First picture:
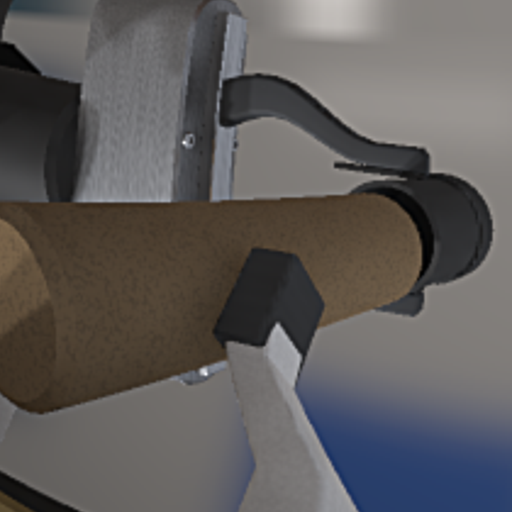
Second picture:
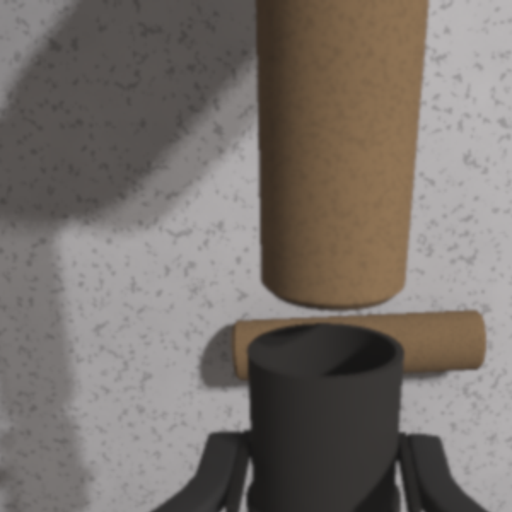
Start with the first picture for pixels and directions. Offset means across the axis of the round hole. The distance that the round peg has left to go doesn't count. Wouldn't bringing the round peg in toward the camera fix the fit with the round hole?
No
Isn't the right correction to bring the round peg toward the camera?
No
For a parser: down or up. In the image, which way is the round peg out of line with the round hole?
down
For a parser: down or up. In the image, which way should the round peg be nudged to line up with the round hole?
up
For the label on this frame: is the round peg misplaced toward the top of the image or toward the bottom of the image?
Bottom
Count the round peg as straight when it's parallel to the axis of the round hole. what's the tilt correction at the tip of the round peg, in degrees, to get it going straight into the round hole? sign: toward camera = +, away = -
-2.7°
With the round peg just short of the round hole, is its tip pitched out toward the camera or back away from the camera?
Out toward the camera
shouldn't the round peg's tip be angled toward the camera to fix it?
no
